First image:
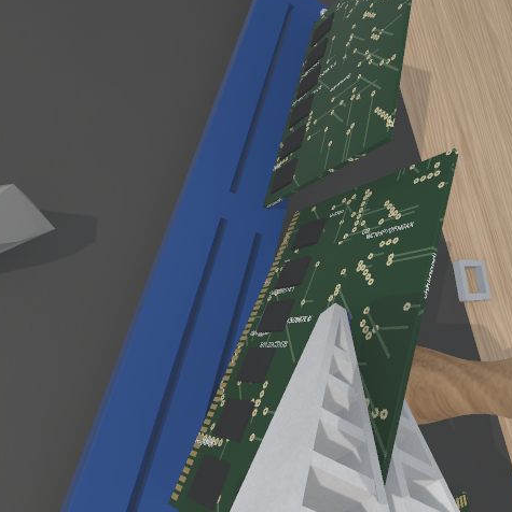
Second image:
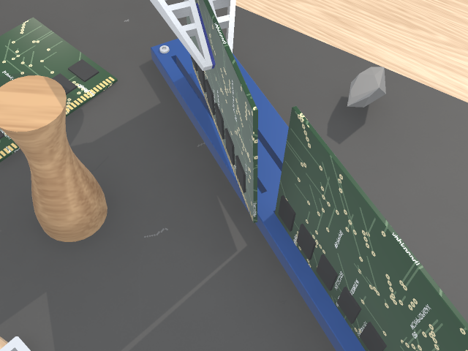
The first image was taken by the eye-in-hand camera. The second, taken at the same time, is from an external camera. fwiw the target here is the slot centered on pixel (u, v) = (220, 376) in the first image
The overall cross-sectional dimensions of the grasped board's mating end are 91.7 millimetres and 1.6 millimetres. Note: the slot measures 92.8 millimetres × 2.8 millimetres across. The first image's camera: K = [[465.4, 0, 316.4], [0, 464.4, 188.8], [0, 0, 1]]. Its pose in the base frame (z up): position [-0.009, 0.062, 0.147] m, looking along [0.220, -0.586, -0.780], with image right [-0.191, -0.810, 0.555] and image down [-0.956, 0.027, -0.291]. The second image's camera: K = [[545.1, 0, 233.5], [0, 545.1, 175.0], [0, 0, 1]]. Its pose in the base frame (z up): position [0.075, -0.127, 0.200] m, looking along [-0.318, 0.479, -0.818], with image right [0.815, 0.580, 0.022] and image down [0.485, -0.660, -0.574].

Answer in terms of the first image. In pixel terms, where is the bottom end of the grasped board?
(244, 333)
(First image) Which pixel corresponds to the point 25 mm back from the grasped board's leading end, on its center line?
(290, 331)
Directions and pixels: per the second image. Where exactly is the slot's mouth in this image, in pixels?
(214, 117)
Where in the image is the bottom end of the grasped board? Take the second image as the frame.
(221, 137)
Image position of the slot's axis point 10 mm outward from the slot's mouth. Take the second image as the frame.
(214, 103)
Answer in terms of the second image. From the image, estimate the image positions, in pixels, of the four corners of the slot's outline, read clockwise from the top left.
(171, 58), (176, 56), (265, 188), (260, 191)
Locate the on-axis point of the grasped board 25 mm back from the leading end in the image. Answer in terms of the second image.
(218, 100)
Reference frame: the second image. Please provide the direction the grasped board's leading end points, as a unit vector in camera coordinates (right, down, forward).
[0.03, 0.55, 0.83]
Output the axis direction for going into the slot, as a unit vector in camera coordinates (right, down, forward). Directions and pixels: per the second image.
[-0.02, 0.57, 0.82]
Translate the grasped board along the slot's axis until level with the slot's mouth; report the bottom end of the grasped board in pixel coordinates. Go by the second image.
(221, 140)
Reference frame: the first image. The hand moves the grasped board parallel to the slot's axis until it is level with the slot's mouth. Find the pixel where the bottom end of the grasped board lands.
(241, 334)
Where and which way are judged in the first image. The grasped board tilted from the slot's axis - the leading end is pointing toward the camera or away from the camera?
toward
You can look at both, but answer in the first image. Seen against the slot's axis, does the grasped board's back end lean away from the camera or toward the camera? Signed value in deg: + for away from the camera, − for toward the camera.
3.4
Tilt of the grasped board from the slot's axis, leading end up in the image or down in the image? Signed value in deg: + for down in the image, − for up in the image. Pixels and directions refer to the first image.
-1.0
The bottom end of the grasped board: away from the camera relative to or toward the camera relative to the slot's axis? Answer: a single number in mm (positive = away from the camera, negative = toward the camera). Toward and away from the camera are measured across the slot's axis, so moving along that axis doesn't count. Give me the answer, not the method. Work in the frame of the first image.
6.5
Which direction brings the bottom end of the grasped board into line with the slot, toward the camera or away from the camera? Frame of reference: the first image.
toward
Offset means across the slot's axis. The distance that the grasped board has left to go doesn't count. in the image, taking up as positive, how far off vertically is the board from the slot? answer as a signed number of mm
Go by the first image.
+12.0 mm
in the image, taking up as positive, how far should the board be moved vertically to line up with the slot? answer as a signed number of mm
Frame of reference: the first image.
-12.0 mm
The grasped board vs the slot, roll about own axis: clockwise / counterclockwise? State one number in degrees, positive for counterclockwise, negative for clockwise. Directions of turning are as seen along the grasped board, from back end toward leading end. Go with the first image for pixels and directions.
-10.1
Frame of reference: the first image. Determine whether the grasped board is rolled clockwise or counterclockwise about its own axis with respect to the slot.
clockwise
